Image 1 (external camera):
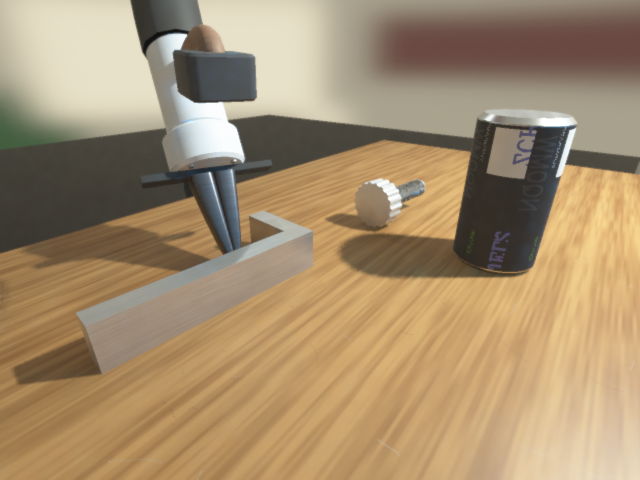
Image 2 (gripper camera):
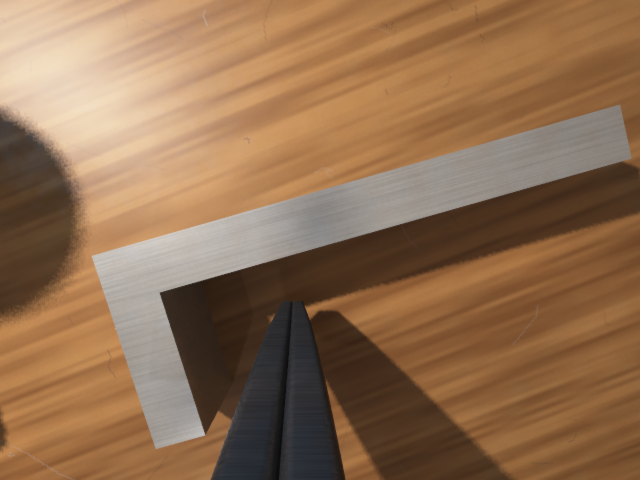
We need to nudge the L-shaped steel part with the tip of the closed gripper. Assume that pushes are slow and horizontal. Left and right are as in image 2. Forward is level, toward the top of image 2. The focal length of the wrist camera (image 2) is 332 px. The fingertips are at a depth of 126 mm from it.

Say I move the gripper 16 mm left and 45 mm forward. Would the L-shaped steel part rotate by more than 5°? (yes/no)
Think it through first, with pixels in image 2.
The push goes from [293, 312] to [250, 192].
In image 2, it goes mostly up.
The center of mass is at [313, 241].
The push's line passes left of the center of mass.
Pushing up, left of the center of mass, turns it clockwise.
Answer: yes
